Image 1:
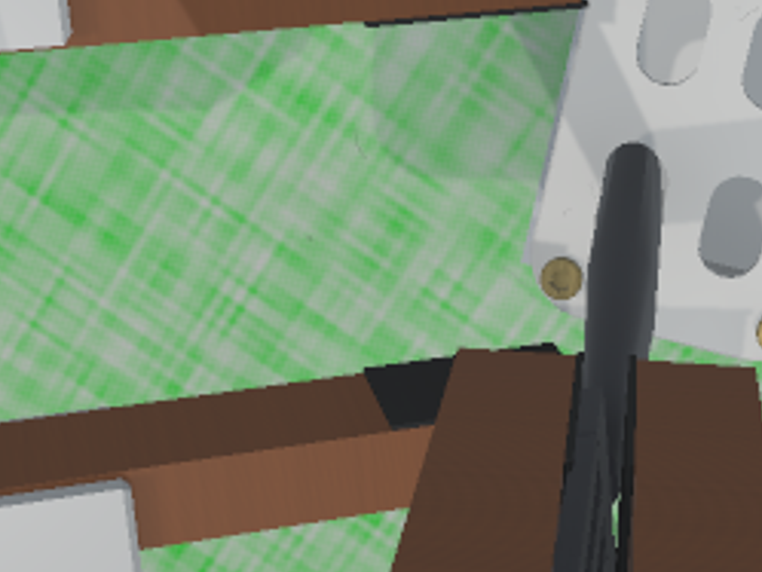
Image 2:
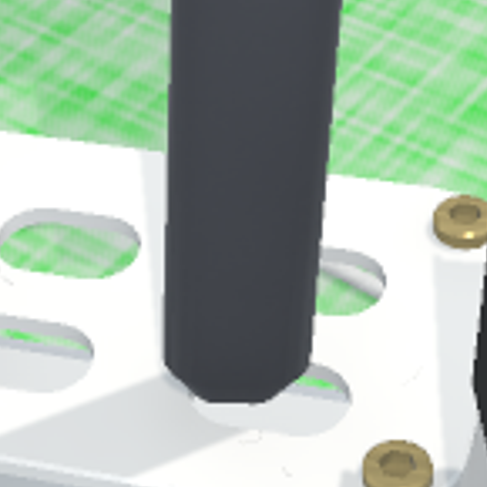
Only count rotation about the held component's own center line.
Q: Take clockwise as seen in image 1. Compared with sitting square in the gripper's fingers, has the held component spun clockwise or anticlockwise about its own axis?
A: Anticlockwise

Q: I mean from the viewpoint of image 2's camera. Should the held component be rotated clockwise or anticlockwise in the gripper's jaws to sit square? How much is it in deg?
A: 7.6° clockwise

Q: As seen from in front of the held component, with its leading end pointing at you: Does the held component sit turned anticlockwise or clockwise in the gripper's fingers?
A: Clockwise
